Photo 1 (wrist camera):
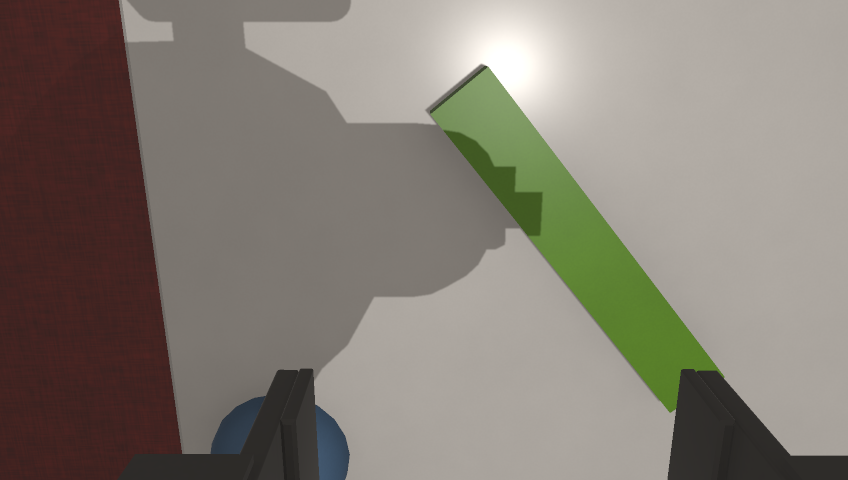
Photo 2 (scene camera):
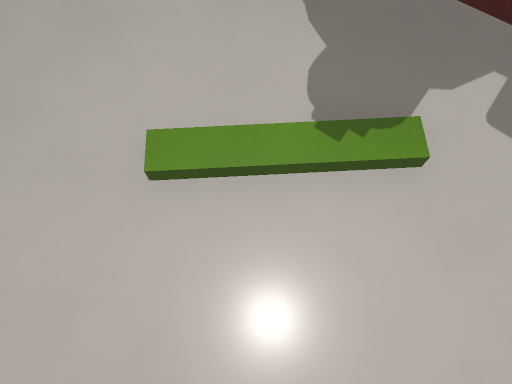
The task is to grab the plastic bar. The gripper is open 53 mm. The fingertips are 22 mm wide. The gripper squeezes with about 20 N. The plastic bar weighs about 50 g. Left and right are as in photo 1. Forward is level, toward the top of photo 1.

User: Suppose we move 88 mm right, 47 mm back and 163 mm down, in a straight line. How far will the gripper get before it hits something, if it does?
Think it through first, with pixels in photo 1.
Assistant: Path of the gripper's tip: [494, 434] to [668, 304]
Height above the table: 171 mm to 8 mm
After 186 mm, a finger hits the plastic bar at [597, 323].
Answer: About 186 mm

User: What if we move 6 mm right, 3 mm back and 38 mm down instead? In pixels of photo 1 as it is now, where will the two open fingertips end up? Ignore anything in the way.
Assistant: [374, 343] and [632, 343]

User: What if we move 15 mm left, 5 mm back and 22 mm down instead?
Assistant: [254, 389] and [543, 390]

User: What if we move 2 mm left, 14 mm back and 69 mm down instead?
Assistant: [354, 326] and [561, 326]
